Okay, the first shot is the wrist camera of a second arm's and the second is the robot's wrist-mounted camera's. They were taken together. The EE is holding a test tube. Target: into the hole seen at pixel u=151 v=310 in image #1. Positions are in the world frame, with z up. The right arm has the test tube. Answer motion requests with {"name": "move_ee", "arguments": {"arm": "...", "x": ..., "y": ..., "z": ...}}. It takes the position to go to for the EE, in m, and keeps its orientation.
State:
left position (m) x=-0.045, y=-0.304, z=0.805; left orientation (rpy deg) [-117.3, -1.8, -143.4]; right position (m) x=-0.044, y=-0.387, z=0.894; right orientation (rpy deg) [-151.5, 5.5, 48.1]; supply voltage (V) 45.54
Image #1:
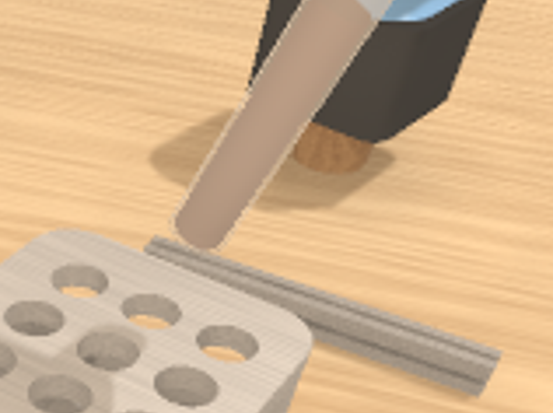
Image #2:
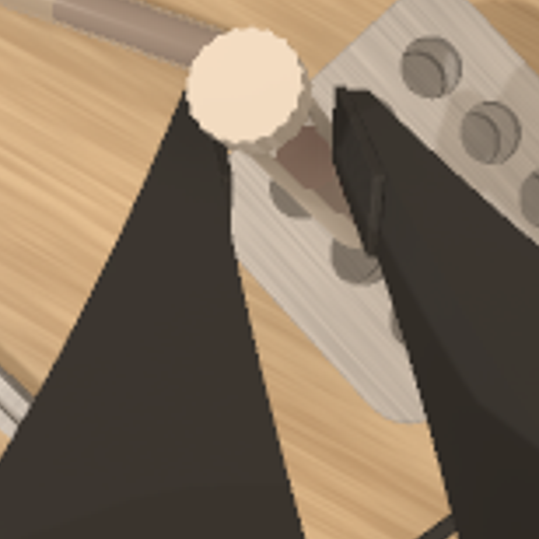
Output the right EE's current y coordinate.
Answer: -0.387
